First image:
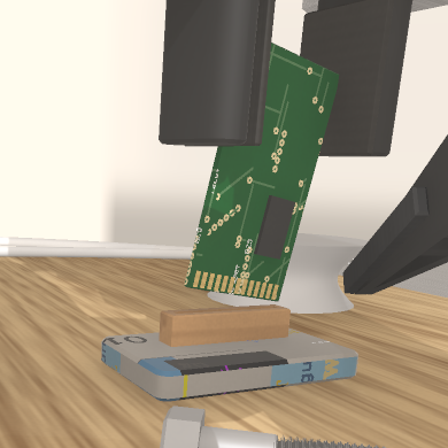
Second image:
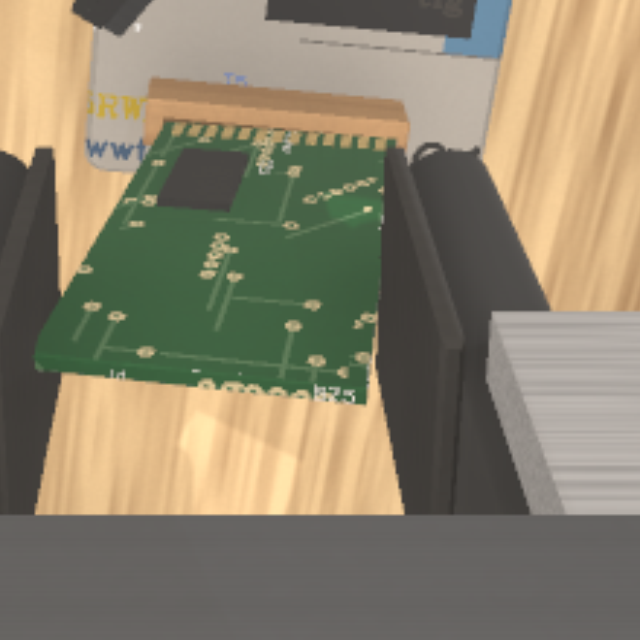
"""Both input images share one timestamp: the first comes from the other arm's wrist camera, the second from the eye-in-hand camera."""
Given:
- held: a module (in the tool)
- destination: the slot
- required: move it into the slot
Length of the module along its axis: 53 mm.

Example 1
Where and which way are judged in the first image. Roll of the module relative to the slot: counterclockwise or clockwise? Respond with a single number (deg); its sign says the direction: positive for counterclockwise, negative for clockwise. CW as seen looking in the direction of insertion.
6
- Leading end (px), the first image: (233, 294)

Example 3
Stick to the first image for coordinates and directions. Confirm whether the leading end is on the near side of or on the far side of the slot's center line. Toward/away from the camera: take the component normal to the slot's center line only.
Near side

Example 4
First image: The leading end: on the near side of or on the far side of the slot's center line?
Near side
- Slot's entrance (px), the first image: (227, 309)
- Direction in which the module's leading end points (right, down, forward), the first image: [-0.22, 0.95, 0.21]
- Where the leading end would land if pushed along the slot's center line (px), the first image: (232, 311)

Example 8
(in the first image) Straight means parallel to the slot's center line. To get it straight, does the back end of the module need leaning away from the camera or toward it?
Toward the camera
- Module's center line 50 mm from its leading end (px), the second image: (199, 362)
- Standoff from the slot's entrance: 3.9 mm
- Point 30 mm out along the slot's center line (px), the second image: (288, 265)
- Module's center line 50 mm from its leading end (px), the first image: (292, 67)
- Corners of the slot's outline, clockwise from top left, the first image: (172, 311), (273, 306), (278, 307), (177, 313)
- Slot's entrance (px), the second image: (276, 135)

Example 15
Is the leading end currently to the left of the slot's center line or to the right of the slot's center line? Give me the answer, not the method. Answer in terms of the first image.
Right

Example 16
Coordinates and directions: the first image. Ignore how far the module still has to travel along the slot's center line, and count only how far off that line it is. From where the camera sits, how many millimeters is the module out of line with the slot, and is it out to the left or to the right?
1.1 mm, to the right
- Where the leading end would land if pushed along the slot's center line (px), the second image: (278, 121)
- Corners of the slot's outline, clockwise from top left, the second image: (162, 117), (391, 138), (388, 153), (161, 132)

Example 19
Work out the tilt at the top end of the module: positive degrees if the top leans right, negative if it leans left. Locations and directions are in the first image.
+10°

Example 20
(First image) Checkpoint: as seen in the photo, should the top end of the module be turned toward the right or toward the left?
left
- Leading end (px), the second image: (279, 135)
